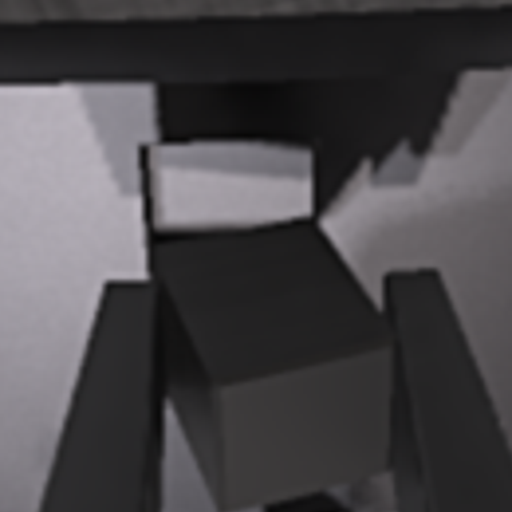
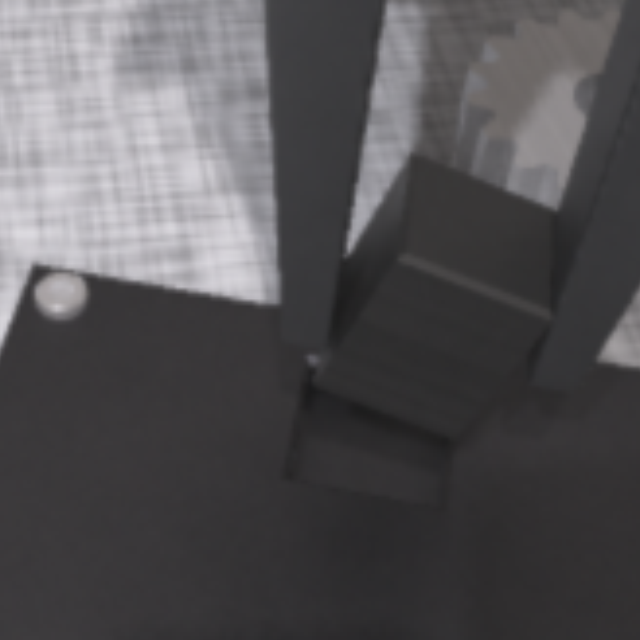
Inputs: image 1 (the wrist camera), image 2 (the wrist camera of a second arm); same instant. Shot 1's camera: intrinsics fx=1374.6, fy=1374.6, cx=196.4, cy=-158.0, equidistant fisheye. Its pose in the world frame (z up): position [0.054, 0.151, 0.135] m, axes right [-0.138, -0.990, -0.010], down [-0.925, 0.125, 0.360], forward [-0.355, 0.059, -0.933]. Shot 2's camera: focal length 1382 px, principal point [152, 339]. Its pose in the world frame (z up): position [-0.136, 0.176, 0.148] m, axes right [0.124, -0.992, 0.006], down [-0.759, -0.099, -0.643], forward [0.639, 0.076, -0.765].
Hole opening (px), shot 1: [231, 215]
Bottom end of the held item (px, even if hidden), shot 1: [233, 294]
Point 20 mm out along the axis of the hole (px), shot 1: [234, 337]
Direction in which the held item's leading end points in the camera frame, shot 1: [-0.28, -0.28, 0.92]
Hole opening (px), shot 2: [374, 429]
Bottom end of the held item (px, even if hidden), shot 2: [388, 361]
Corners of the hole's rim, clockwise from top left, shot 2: [311, 360], [454, 385], [441, 504], [288, 475]
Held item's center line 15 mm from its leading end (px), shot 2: [449, 275]
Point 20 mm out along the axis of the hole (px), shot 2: [397, 320]
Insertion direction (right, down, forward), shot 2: [-0.01, 0.64, 0.77]
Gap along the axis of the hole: 13.2 mm
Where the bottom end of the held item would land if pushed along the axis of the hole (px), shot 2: [373, 430]
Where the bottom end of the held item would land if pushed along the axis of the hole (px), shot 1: [231, 216]
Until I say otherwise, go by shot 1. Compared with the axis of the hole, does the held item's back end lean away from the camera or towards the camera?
Towards
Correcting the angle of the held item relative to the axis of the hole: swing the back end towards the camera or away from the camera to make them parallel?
Away
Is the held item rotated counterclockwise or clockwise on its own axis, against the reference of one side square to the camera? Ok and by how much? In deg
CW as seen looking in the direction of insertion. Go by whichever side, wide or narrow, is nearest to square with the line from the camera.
20° clockwise
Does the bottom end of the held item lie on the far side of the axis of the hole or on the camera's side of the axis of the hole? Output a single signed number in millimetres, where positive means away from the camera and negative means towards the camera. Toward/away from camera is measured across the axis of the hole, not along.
0.2
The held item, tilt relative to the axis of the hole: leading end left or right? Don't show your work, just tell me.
Left
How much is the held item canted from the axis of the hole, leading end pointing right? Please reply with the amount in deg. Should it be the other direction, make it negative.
-17
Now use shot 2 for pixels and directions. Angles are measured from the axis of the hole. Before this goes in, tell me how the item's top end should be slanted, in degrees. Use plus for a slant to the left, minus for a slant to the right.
+17°
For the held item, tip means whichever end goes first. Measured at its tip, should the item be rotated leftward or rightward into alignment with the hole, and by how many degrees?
Rightward, 17°
